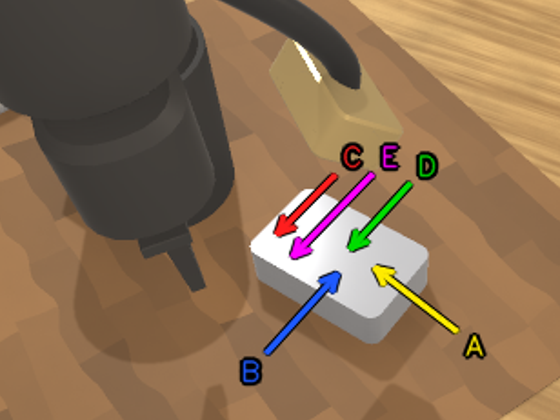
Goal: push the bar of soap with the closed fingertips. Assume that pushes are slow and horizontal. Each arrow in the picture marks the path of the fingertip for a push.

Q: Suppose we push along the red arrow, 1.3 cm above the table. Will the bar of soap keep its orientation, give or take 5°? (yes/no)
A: no
